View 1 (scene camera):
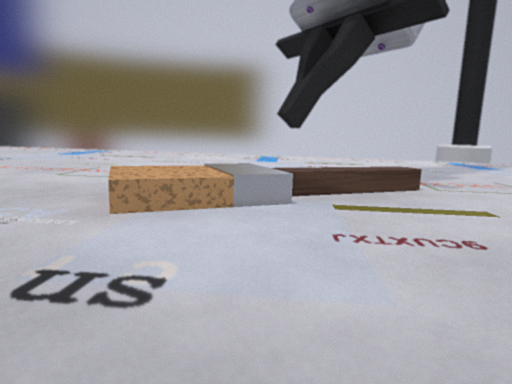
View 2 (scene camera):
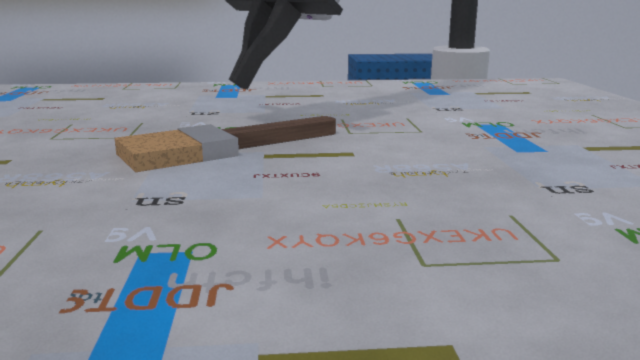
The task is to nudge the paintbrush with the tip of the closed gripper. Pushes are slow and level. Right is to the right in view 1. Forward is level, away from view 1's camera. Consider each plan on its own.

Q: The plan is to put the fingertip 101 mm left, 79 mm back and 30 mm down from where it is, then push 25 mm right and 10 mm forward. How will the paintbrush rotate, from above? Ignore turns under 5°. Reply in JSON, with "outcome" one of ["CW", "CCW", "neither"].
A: {"outcome": "neither"}

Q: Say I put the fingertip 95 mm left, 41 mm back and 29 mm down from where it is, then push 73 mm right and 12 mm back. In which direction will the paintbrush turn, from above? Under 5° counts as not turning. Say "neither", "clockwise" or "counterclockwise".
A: counterclockwise

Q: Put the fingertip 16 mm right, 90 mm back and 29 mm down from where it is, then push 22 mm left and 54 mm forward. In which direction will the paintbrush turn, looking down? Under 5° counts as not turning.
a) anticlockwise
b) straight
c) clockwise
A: a

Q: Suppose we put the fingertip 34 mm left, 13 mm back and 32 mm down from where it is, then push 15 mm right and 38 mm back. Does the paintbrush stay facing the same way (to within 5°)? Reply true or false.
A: true

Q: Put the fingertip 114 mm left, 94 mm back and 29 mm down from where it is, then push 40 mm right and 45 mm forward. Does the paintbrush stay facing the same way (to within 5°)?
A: No.

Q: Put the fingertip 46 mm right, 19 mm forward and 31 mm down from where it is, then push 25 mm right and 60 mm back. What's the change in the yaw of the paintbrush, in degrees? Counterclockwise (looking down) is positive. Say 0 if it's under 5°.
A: -18

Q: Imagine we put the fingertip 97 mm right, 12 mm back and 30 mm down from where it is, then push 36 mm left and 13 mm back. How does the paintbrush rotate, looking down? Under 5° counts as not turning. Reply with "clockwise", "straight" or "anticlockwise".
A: straight

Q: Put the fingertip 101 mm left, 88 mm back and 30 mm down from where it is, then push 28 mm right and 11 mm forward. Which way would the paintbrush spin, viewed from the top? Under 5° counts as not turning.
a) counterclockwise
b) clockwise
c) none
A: c

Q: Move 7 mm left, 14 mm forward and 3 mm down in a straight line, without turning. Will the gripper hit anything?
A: No.

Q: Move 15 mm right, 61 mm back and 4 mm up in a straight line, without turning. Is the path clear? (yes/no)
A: yes

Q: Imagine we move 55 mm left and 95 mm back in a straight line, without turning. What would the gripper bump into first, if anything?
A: Nothing
